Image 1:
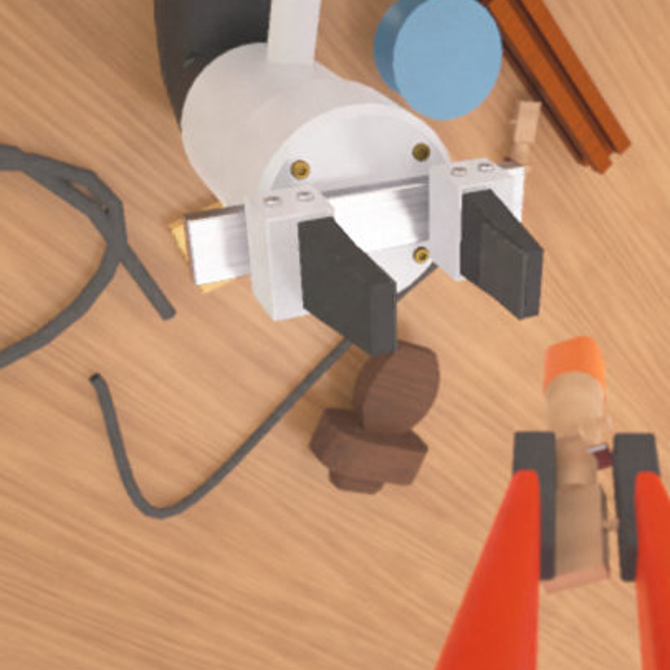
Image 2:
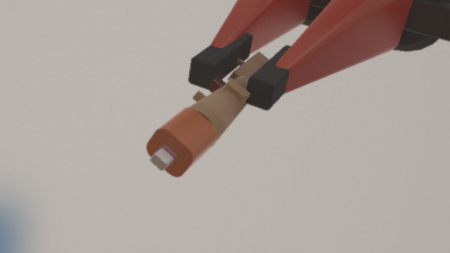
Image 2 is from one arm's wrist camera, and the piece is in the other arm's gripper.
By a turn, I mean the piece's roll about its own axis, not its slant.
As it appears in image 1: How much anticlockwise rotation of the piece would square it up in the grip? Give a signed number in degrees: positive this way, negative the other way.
-24
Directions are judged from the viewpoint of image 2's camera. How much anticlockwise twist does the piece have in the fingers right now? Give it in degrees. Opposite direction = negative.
-24
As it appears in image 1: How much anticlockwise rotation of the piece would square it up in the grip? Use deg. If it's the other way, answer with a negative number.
-24
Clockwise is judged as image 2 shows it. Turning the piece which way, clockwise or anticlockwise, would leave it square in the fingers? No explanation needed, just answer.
anticlockwise
